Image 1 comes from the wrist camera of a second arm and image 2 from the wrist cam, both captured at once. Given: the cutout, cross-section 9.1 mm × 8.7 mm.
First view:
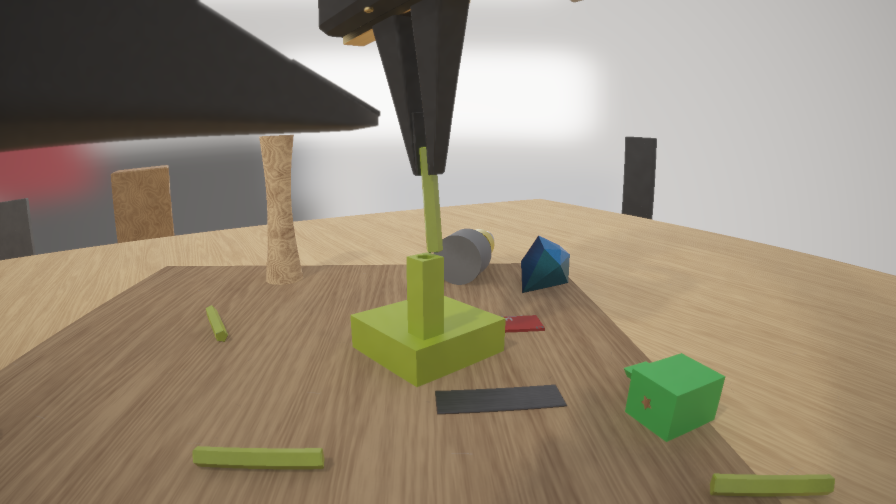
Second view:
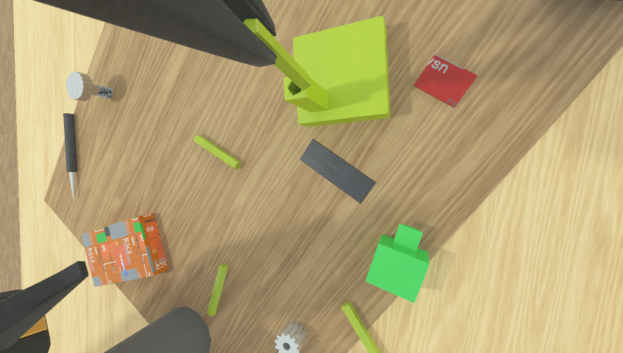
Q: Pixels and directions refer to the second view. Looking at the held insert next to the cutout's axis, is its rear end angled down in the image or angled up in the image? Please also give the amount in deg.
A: Up, 6.1°
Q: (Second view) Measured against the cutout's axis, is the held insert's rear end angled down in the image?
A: No
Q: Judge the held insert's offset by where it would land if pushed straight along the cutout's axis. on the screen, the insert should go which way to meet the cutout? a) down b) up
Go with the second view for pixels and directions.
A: a
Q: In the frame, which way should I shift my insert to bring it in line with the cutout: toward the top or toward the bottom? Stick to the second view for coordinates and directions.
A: bottom
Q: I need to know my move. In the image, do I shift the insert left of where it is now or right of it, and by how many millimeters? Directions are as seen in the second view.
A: Left of it, 7.0 mm
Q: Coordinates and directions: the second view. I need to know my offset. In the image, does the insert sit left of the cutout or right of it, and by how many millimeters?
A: Right of it, 7.0 mm
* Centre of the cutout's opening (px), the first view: (424, 256)
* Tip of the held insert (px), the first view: (434, 251)
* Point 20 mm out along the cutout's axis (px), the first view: (424, 218)
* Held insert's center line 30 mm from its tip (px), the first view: (430, 194)
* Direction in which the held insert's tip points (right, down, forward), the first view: [0.07, 0.98, 0.16]
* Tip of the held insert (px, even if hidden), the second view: (304, 83)
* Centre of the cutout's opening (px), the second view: (294, 87)
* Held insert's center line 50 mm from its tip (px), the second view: (255, 34)
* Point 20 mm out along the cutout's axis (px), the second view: (278, 77)
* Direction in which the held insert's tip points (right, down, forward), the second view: [0.35, 0.04, 0.94]
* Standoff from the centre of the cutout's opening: 1.4 mm
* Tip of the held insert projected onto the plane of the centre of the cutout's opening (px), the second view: (305, 83)
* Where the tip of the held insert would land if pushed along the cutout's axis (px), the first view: (434, 254)
